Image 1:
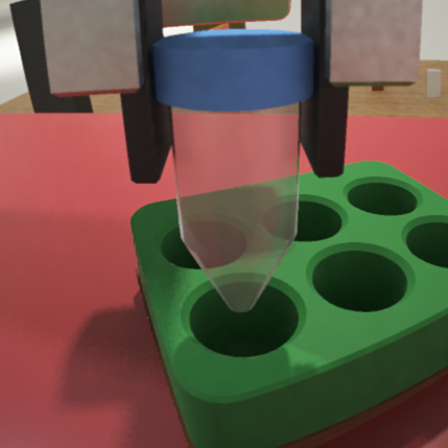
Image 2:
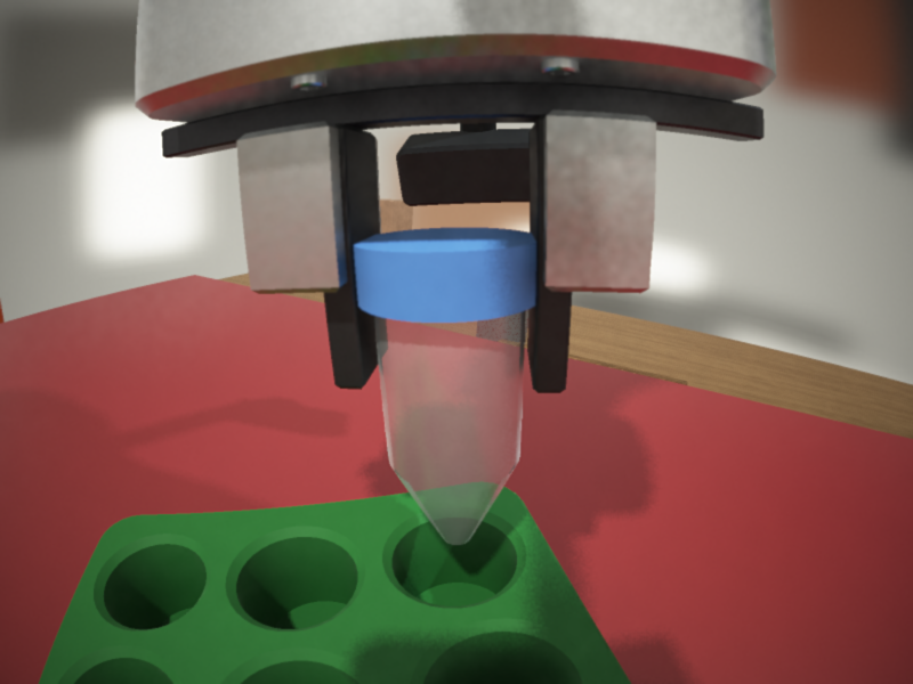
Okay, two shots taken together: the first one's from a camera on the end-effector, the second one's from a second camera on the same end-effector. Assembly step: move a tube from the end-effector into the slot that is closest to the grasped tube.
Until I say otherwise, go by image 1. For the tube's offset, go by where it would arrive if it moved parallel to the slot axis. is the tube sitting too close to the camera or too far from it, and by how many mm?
too close to the camera, 1.6 mm
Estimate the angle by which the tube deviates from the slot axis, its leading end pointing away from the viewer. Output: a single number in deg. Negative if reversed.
0
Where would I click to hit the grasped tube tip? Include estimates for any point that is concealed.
[241, 303]
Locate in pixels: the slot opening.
[243, 311]
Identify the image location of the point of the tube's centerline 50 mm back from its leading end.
[235, 116]
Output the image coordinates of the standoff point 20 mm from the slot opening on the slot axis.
[241, 251]
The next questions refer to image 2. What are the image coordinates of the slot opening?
[454, 552]
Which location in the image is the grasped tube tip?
[456, 535]
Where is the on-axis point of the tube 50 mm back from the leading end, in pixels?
[450, 326]
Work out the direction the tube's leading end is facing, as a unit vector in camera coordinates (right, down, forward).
[0.02, 0.94, 0.35]
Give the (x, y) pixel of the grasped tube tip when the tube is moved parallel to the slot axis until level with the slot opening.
[457, 547]
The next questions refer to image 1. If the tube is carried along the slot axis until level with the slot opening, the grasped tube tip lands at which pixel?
[241, 315]
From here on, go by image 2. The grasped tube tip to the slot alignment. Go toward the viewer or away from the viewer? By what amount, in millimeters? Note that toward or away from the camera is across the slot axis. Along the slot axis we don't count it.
Toward, 1.5 mm
